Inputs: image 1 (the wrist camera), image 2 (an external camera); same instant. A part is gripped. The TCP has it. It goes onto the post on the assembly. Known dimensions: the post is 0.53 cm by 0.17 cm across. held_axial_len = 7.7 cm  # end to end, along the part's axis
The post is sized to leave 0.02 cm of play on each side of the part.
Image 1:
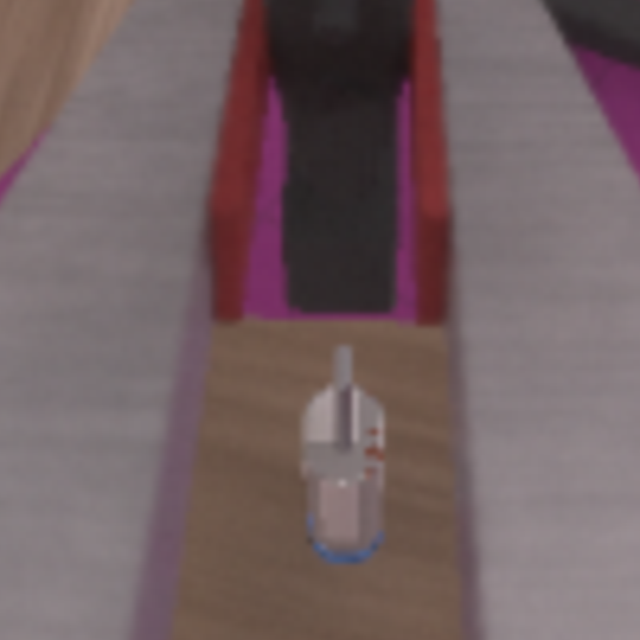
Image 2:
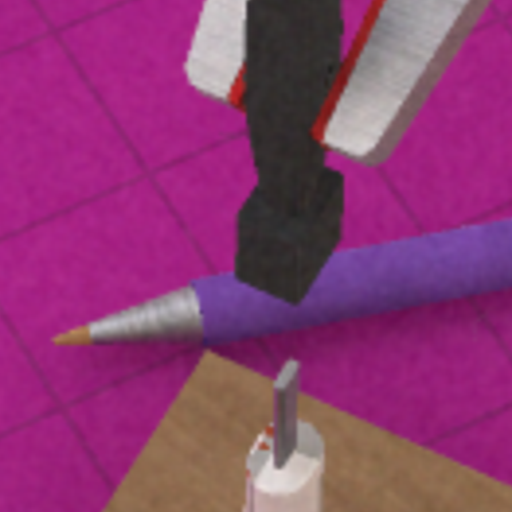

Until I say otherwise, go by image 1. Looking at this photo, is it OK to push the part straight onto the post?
Yes. It's lined up and straight, so guide it straight on.

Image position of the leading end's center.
(342, 249)

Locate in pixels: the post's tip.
(343, 367)

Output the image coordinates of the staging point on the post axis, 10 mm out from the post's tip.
(342, 330)

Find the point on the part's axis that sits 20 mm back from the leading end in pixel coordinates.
(341, 139)

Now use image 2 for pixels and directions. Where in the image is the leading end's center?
(288, 257)

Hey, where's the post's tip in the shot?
(286, 374)

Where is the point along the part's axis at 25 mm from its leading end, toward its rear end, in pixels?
(291, 148)

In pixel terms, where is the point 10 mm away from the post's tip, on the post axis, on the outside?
(287, 334)

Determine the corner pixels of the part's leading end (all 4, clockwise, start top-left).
(280, 208), (344, 236), (297, 308), (233, 280)

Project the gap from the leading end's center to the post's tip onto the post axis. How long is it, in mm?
29 mm

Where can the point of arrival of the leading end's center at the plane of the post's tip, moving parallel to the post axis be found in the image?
(286, 374)

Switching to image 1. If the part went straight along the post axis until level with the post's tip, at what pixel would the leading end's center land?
(343, 367)
